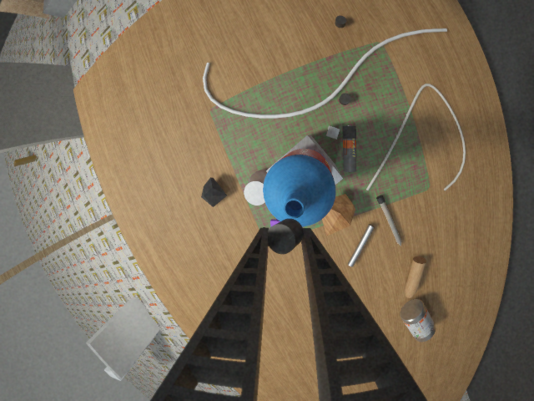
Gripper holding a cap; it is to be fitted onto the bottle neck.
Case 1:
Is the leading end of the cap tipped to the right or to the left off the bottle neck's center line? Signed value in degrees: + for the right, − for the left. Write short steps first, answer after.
Leading end at (290, 232)
10 mm back along its center line: (284, 236)
If it were straight, that would be at (288, 239)
The difference has a component of 4.8 px to the left
At about 1.78 px/mm, that's 4.8 / 1.78 = 2.7 mm
Its back end leans asin(2.7 / 10) = 16° that way, so its leading end points to the right
Answer: 16

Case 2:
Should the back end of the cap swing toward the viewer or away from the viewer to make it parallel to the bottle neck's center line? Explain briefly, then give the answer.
Leading end at (290, 232)
10 mm back along its center line: (284, 236)
If it were straight, that would be at (288, 239)
The difference has a component of 1.3 px toward the viewer
At about 1.58 px/mm, that's 1.3 / 1.58 = 0.8 mm
Its back end leans asin(0.8 / 10) = 5° that way, so its leading end points away from the viewer
Answer: away

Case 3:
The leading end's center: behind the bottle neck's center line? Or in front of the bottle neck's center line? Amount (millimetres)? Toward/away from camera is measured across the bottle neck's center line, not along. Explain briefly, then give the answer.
Leading end at (290, 232), bottle neck at (293, 208)
Gap along the axis ≈ 10.2 mm
Pushed straight on, it lands at (292, 225)
Its miss has a component of 16.6 px away from the viewer
Scale that way ≈ 1.47 px/mm
Offset = 16.6 / 1.47 = 11.3 mm
Answer: 11.3 mm behind

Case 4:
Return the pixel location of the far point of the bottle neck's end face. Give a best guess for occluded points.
(291, 218)

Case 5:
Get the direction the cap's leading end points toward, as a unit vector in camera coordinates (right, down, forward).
[0.44, -0.13, 0.89]

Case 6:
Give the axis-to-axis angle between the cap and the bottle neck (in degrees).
16
